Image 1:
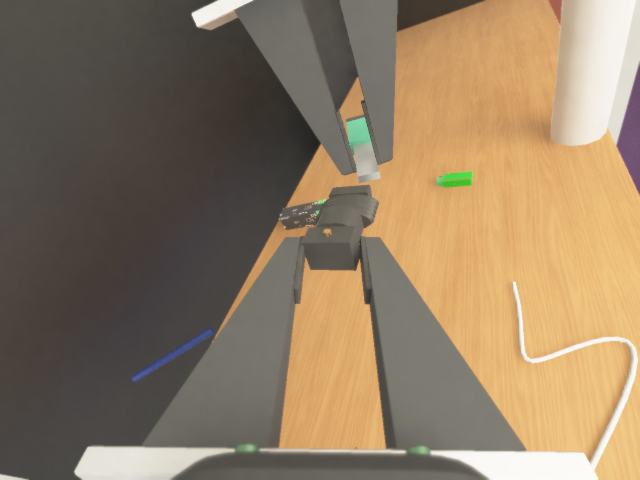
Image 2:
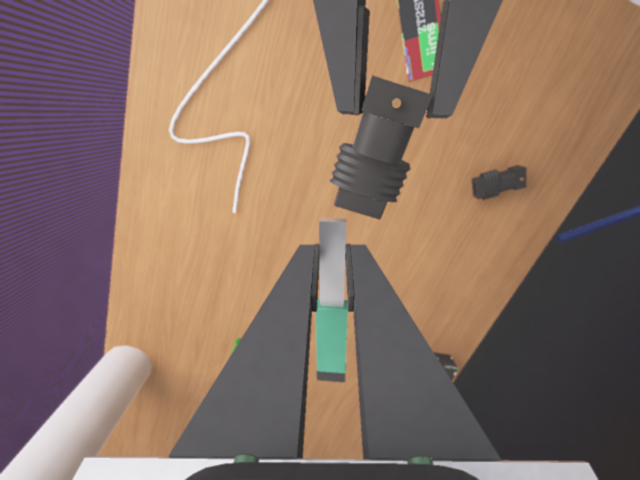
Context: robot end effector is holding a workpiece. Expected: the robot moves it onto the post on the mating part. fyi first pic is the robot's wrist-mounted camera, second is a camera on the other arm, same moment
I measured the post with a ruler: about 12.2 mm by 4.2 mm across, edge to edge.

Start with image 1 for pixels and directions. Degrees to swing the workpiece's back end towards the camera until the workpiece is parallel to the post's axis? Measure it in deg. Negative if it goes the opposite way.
1
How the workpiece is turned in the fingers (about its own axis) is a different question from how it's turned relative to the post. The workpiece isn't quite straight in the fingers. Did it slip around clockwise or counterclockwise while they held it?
It slipped around counterclockwise, 13 degrees.
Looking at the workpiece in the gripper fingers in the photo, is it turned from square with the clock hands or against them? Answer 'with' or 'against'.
against
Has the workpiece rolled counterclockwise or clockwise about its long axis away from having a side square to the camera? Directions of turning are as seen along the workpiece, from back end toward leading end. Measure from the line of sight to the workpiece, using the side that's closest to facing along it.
counterclockwise
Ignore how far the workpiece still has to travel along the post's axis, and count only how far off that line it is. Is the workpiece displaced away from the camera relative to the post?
Yes
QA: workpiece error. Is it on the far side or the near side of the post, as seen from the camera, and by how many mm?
Far side, 8 mm
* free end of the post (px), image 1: (369, 177)
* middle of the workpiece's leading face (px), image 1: (353, 196)
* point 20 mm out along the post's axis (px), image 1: (372, 194)
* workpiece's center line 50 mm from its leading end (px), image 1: (329, 253)
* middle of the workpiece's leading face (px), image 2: (357, 207)
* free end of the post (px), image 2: (332, 219)
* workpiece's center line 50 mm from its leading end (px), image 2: (398, 90)
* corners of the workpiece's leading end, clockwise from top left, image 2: (336, 195), (379, 208), (380, 220), (333, 206)
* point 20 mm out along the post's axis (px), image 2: (333, 176)
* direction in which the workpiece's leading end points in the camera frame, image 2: [-0.26, 0.82, 0.51]
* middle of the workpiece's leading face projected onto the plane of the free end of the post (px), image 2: (357, 213)
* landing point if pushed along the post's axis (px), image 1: (352, 194)
